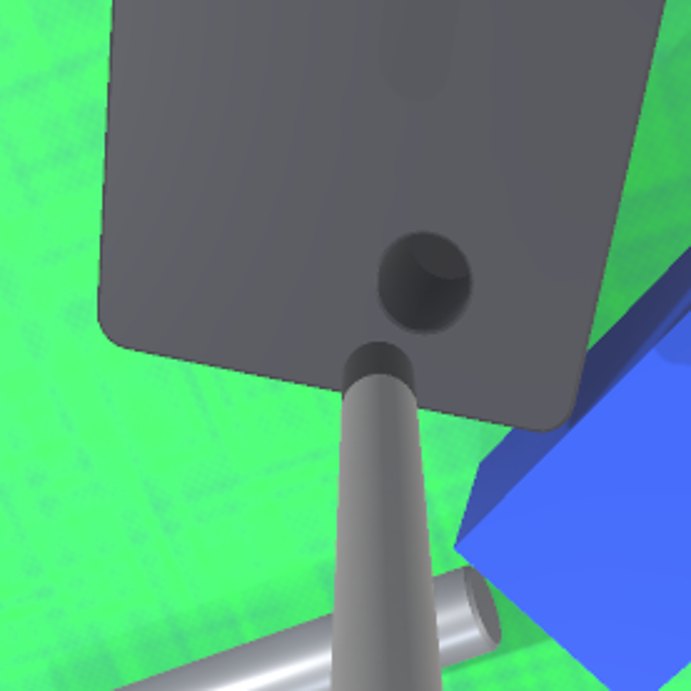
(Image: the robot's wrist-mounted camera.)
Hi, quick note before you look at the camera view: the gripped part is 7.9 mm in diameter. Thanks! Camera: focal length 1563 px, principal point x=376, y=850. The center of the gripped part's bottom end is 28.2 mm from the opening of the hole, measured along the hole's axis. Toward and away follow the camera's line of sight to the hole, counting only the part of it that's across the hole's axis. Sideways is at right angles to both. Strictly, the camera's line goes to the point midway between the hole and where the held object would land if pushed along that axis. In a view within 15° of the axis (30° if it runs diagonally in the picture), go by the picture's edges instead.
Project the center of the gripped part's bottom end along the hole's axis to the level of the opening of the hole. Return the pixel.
x=413, y=310

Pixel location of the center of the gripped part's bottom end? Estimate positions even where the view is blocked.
x=378, y=375

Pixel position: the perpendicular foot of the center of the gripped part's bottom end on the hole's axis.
x=389, y=345

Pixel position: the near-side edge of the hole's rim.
x=446, y=241

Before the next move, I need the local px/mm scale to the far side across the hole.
8.2

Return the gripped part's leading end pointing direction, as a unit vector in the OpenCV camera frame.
[-0.01, -0.55, 0.83]

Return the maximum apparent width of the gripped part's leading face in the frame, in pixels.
54 px

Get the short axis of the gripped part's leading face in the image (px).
53 px

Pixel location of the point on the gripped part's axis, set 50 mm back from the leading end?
x=383, y=554

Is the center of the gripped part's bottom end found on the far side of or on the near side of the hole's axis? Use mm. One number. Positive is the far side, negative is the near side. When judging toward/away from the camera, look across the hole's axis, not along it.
3

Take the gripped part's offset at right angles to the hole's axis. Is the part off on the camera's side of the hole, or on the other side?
the other side

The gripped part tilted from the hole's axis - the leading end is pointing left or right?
Left

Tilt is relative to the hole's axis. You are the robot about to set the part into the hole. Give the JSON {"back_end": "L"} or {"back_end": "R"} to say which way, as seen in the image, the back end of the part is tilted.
{"back_end": "R"}
